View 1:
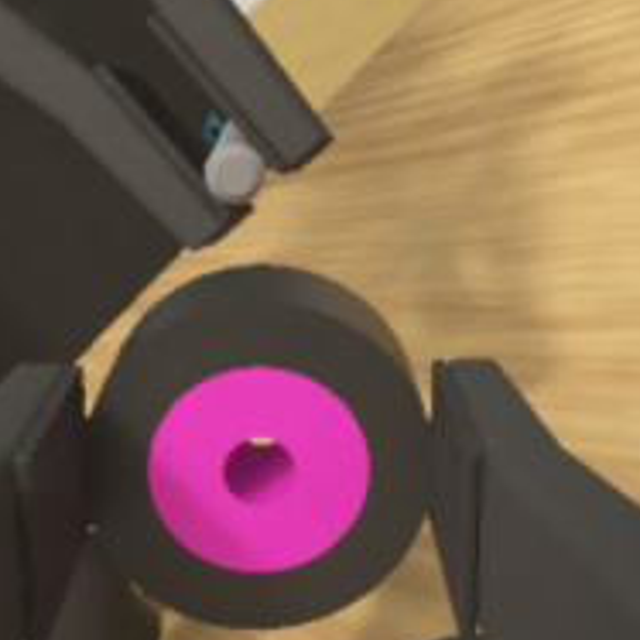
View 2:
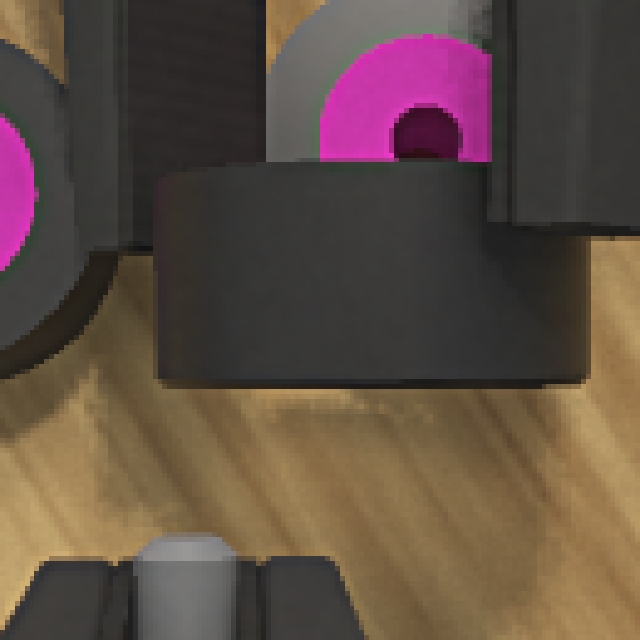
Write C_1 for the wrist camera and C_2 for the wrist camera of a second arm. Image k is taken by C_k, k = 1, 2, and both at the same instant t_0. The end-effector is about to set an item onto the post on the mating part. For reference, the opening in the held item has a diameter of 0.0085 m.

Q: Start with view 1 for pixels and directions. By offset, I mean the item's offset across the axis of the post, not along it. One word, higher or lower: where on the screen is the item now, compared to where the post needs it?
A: lower
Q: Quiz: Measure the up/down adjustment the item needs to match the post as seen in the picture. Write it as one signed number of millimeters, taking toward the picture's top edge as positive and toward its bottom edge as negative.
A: +30 mm
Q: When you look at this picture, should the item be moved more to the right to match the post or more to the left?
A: left
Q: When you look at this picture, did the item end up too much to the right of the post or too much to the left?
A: right
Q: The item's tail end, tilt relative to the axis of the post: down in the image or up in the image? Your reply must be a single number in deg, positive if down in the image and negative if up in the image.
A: 0
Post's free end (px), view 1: x=234, y=175
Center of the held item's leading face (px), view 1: x=263, y=413
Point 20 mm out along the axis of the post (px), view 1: x=226, y=202
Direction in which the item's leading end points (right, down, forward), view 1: [-0.07, -0.24, 0.97]
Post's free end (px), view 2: x=186, y=537
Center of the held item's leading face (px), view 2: x=372, y=385
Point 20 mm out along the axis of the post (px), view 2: x=183, y=285
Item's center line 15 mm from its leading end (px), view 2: x=371, y=227
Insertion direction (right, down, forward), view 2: [0.00, 1.00, 0.05]
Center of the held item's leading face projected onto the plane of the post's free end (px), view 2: x=372, y=506
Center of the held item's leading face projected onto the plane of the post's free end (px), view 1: x=265, y=384
